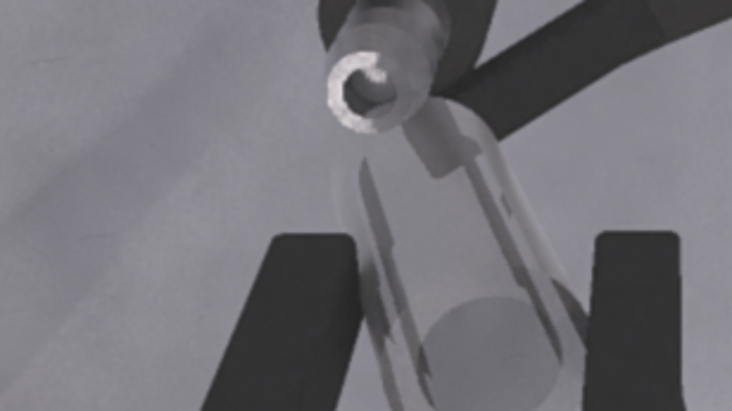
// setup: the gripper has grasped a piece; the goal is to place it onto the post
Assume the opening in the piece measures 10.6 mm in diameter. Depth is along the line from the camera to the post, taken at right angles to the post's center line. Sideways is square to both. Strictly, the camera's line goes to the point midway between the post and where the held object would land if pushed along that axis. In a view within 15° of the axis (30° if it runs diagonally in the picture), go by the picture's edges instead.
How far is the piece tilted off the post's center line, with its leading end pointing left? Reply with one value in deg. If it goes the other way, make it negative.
13.7
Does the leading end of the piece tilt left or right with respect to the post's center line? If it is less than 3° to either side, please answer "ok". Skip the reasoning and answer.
left
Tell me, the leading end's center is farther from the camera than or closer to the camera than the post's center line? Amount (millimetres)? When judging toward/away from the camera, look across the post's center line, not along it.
farther, 3 mm
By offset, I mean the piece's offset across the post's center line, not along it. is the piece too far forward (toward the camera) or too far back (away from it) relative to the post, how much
too far back, 3 mm
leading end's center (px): [418, 177]
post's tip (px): [369, 93]
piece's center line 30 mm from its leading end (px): [472, 317]
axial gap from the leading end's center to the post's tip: 8 mm
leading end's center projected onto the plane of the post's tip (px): [429, 145]
